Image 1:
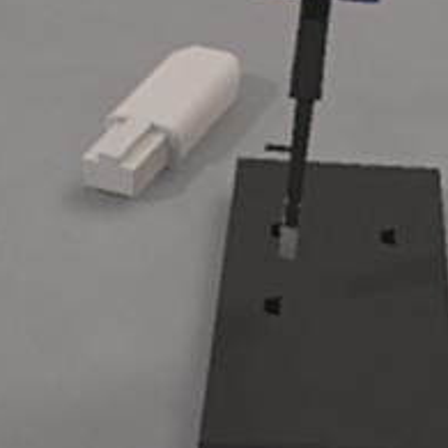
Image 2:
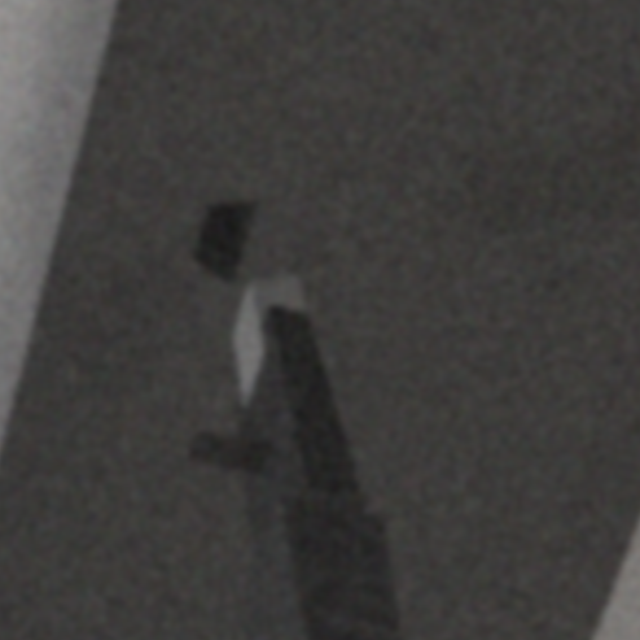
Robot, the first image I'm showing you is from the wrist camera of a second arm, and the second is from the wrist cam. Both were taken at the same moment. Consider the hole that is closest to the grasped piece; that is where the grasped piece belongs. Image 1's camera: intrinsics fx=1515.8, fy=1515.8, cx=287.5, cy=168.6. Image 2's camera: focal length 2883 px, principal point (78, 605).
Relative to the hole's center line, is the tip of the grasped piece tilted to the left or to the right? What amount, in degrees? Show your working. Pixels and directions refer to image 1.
Tip at (287, 250)
30 mm back along its center line: (304, 97)
If it were straight, that would be at (294, 96)
The difference has a component of 10.5 px to the right
At about 6.28 px/mm, that's 10.5 / 6.28 = 1.7 mm
Its back end leans asin(1.7 / 30) = 3° that way, so its tip points to the left
Answer: left, 3°

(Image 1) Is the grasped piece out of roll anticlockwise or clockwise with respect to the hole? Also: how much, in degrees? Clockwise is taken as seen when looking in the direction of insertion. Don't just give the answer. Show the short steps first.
Across its tip, its midline runs from (279, 250) to (294, 251)
Matched to the hole, that would run from (279, 250) to (294, 251)
So it's rolled about 0°
Answer: 0°

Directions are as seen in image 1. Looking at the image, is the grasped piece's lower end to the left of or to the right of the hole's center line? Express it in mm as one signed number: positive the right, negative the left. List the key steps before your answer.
Tip at (287, 250), hole at (272, 305)
Gap along the axis ≈ 11.4 mm
Pushed straight in, it lands at (284, 304)
Its miss has a component of 12.7 px to the right
Scale that way ≈ 5.77 px/mm
Offset = 12.7 / 5.77 = 2.2 mm
Answer: +2.2
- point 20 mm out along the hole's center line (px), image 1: (275, 209)
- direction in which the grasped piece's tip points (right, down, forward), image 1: [-0.09, 0.84, 0.53]
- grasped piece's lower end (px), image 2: (263, 310)
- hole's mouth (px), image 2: (223, 238)
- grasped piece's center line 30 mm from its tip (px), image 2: (307, 555)
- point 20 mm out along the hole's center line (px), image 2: (225, 369)
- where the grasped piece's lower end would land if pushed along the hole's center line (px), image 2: (259, 239)

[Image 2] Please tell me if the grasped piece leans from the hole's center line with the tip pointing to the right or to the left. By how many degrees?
left, 3°

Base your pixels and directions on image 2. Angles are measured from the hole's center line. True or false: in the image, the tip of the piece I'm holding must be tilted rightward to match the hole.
True
